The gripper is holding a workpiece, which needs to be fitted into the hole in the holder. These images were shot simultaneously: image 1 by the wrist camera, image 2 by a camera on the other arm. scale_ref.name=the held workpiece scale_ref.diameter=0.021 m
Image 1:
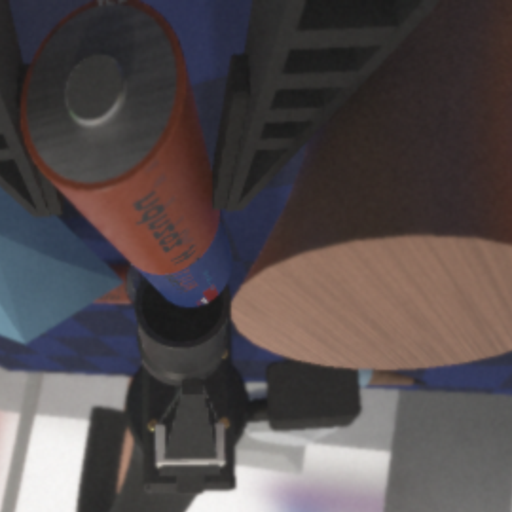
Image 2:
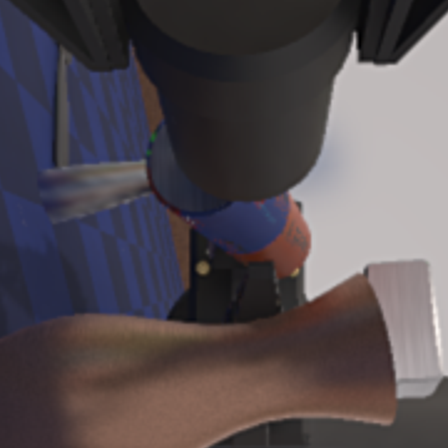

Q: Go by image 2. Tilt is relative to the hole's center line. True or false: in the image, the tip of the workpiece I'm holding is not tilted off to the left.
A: False
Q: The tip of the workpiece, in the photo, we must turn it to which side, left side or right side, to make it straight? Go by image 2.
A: right
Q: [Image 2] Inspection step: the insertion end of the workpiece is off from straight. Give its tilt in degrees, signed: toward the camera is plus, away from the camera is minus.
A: 9.9°
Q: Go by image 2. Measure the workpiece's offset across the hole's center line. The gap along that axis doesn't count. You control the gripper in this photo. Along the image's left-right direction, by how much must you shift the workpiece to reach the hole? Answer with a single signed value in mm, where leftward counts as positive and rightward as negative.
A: -8.7 mm
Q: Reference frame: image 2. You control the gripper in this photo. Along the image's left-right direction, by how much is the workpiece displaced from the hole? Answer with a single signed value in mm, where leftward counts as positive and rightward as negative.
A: +8.7 mm
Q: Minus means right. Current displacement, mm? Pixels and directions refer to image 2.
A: 8.7 mm
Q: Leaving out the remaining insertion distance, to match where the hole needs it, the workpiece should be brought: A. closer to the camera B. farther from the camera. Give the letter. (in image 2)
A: B
